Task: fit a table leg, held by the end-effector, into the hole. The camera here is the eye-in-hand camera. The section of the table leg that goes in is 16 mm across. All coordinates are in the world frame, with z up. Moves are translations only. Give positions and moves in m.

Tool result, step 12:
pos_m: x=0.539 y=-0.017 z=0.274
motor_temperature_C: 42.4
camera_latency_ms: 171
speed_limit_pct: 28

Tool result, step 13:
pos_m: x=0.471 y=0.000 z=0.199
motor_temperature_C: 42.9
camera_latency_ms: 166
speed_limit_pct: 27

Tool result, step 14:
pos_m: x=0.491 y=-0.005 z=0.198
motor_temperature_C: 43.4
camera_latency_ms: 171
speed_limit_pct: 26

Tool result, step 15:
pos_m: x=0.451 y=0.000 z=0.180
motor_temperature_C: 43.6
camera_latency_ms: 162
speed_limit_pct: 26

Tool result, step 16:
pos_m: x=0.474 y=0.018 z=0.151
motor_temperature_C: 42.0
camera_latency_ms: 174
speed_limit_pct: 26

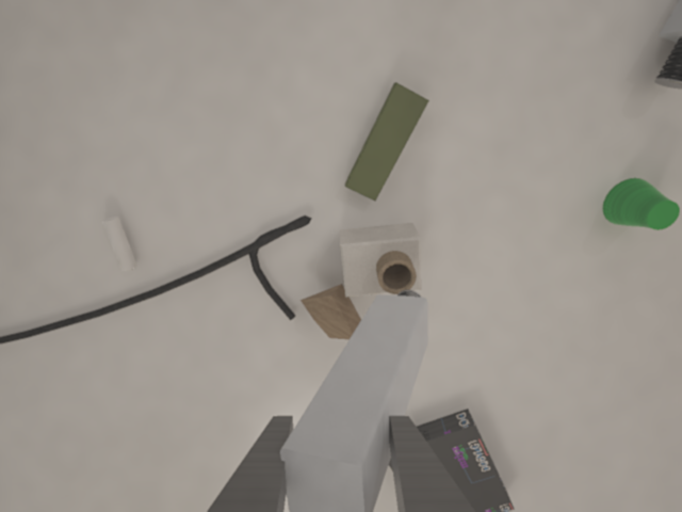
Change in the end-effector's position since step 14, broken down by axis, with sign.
x=-0.017 y=0.023 z=-0.047

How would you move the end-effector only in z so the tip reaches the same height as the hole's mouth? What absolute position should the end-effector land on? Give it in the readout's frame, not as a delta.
x=0.474 y=0.018 z=0.135
